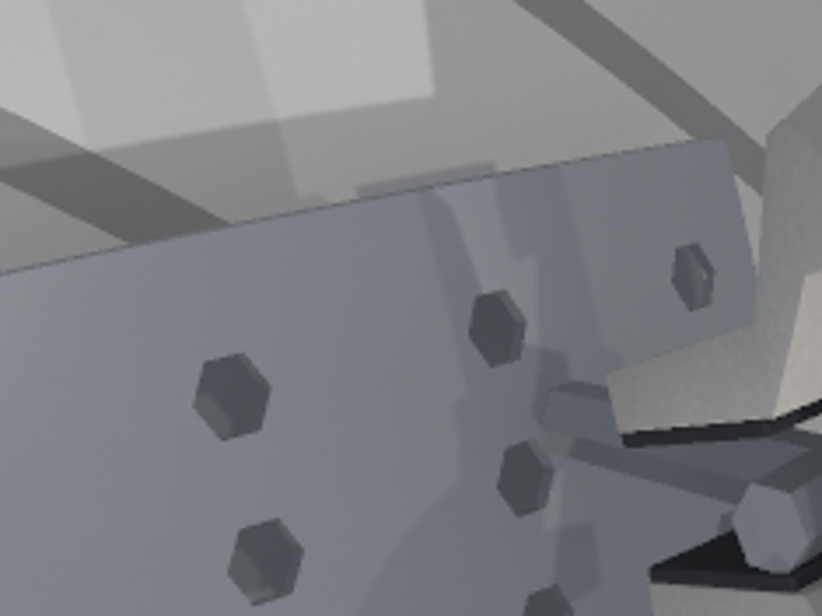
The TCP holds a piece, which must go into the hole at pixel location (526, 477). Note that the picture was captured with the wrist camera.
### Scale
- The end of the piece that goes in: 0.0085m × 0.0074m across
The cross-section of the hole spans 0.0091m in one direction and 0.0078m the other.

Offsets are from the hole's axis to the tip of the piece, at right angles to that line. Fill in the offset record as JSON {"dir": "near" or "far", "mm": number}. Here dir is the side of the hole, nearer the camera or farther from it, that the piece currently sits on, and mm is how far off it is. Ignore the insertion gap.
{"dir": "far", "mm": 4.7}

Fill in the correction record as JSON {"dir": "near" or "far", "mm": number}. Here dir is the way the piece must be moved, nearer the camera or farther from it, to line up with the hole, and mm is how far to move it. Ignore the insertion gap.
{"dir": "near", "mm": 4.7}

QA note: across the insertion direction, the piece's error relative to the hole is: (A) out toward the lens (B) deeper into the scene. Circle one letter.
B

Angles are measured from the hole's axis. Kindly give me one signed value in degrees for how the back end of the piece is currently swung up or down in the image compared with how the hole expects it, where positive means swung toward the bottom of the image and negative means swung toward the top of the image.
+11°

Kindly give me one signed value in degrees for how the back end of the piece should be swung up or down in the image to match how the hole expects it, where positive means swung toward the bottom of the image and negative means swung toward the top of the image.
-11°

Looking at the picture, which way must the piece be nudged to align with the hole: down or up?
Down

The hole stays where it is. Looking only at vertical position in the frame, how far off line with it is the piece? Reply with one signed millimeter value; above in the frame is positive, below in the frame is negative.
+6.7 mm

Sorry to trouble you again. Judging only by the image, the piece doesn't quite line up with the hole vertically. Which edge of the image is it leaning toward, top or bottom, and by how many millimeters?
Top, 6.7 mm

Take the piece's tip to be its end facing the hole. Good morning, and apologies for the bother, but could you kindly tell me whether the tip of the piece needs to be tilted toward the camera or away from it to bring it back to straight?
Away

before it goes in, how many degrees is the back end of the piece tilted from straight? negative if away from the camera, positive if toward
-8°
